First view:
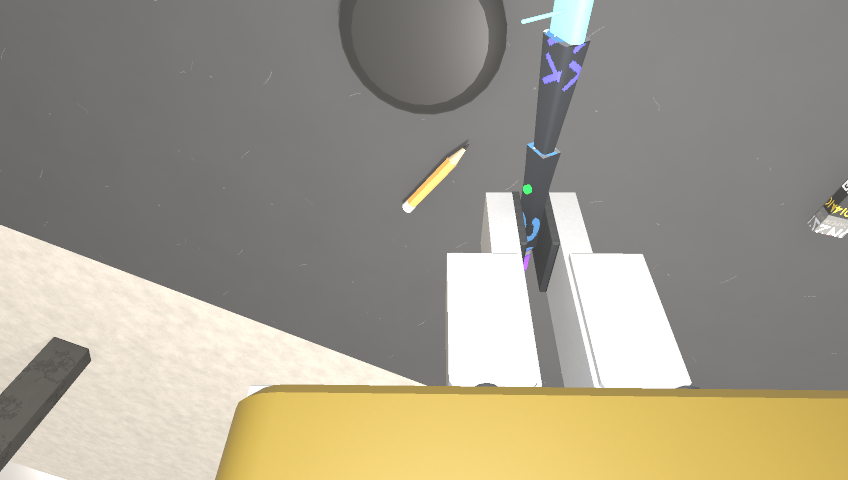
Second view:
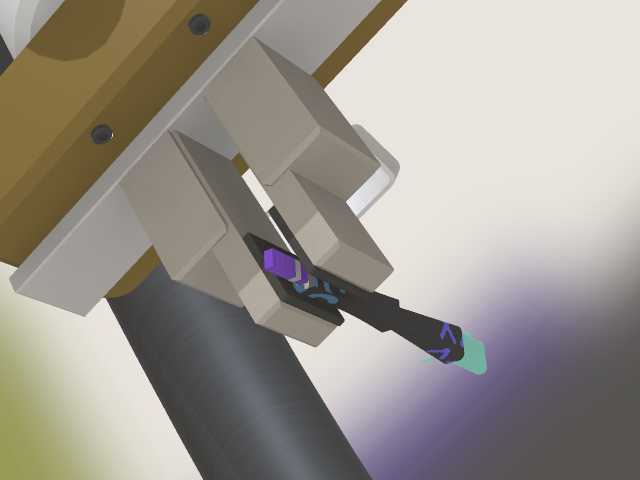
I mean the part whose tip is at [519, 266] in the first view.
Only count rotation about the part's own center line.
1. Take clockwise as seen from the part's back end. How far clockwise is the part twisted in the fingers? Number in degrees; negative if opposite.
-28
